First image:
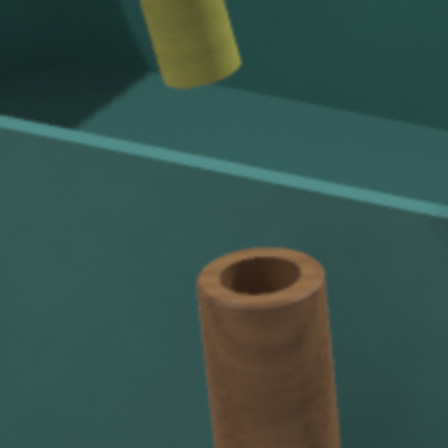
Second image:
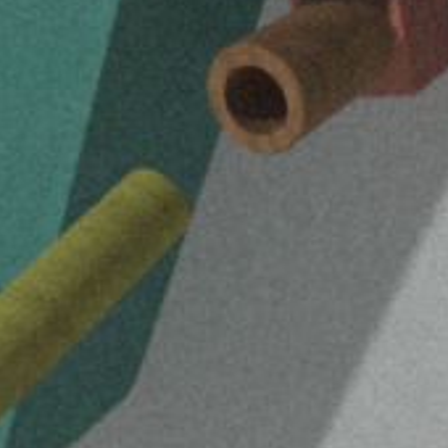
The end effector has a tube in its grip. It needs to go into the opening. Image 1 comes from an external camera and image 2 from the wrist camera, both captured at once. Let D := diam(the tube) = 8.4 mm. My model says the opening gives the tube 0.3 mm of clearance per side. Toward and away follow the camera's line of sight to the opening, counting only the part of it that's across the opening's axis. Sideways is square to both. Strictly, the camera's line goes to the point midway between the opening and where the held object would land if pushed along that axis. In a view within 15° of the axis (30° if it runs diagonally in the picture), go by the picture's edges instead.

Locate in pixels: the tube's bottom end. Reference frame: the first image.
(202, 71)

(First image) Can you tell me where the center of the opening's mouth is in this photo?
(260, 275)

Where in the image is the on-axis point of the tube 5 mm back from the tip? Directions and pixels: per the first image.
(189, 28)

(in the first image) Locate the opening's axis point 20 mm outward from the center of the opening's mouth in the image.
(243, 110)

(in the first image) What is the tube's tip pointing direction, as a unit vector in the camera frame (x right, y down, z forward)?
[0.18, 0.86, 0.49]

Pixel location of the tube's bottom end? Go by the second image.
(157, 202)

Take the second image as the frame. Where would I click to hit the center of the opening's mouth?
(255, 101)

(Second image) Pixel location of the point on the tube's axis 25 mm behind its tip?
(24, 331)

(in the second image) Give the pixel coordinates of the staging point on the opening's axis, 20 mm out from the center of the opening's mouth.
(173, 155)

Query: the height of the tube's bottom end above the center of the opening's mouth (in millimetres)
24.7 mm

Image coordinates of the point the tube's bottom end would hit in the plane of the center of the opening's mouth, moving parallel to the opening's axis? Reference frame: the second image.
(258, 131)

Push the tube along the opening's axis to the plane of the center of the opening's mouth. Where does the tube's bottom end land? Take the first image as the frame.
(224, 276)

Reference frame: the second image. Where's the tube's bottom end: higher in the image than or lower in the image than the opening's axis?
Lower

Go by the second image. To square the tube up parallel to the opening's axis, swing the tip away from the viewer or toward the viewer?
Away

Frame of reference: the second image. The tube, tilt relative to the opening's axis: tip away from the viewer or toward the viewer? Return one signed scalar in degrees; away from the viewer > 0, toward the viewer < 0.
-8

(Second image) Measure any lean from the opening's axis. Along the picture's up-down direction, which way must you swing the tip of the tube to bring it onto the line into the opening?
Downward

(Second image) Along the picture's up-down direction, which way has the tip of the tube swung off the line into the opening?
Upward

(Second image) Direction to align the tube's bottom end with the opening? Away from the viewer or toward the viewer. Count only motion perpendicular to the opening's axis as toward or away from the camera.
Toward

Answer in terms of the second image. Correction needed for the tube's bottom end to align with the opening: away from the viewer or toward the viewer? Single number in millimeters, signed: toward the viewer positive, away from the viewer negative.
+2.2

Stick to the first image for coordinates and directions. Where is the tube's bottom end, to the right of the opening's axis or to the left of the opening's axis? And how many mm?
Left, 3.9 mm

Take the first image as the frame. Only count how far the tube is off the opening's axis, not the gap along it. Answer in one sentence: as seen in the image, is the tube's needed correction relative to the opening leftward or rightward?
Its needed correction is rightward.
